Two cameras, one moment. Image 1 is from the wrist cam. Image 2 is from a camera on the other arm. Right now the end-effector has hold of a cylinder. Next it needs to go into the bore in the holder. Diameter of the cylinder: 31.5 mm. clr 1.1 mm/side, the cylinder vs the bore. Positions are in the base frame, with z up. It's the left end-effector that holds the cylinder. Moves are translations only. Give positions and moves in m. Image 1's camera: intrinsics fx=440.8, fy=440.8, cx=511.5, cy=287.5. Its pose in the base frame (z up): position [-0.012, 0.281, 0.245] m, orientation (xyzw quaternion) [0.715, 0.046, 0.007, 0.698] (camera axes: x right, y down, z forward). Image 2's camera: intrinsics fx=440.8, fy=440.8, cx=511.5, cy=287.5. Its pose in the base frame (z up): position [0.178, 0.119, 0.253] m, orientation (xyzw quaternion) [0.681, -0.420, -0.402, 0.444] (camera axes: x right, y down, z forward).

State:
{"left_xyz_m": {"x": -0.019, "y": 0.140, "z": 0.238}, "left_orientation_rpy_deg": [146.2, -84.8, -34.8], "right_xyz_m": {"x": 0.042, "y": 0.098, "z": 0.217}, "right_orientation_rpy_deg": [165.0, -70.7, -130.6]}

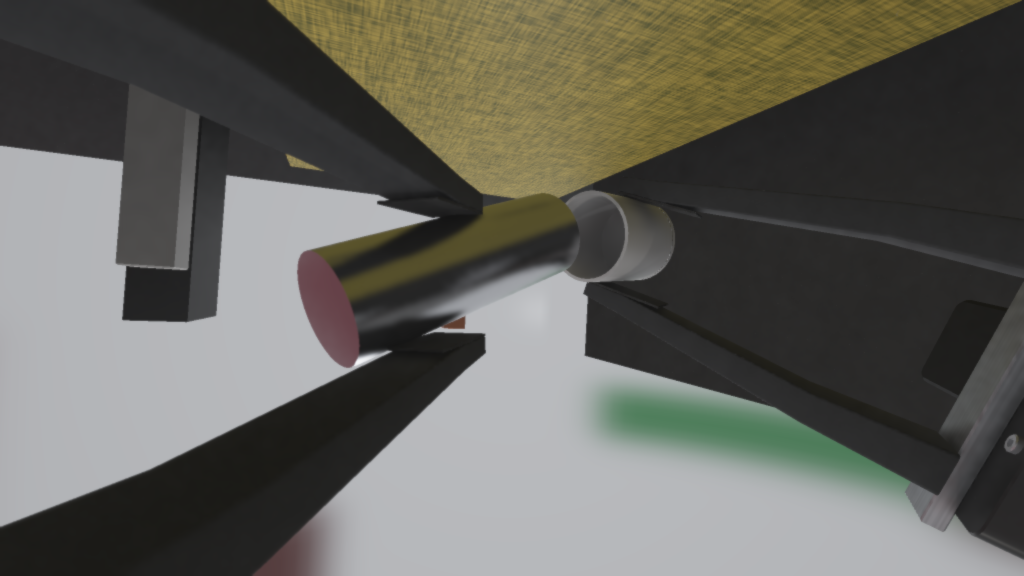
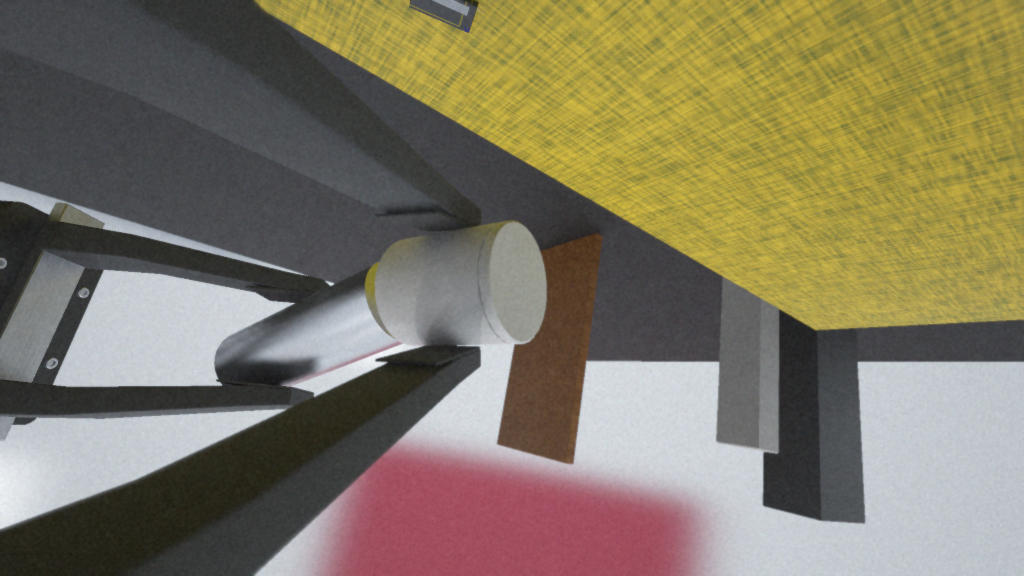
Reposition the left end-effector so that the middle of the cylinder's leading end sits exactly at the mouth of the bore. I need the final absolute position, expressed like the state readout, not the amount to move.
{"x": -0.002, "y": 0.136, "z": 0.237}
